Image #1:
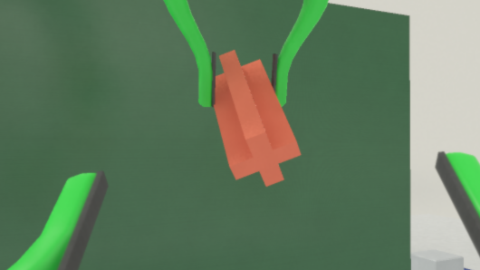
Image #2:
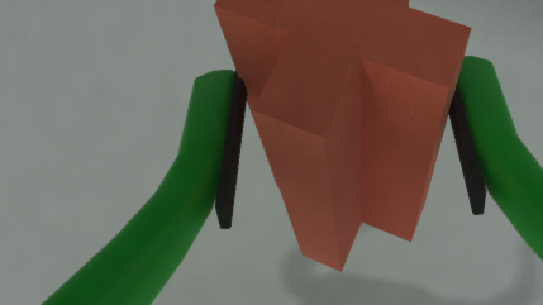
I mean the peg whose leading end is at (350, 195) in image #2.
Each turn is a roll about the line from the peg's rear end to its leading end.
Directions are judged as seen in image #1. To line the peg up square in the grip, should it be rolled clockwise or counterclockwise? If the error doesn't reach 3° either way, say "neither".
Clockwise

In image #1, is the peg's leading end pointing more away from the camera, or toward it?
Toward

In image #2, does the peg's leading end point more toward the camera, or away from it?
Away

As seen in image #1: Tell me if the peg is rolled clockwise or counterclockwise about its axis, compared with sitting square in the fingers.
Counterclockwise

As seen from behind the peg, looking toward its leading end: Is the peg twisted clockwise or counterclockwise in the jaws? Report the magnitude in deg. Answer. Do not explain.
Clockwise, 25.6°

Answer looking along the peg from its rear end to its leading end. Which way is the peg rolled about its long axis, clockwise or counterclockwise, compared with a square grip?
Clockwise
